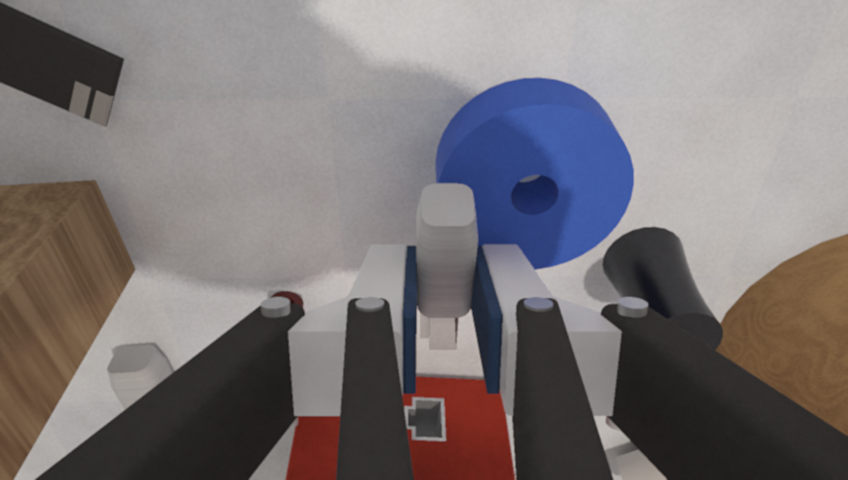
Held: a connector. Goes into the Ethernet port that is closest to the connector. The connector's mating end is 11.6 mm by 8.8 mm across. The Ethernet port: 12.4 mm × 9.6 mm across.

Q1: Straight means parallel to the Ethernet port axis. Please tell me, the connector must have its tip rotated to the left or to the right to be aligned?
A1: To the left.
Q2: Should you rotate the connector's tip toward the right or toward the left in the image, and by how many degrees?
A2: Toward the left, 3°
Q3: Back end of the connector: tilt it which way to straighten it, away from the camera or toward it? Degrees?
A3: Away from the camera, 11°
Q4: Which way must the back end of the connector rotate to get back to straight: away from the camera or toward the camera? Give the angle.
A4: Away from the camera, 11°
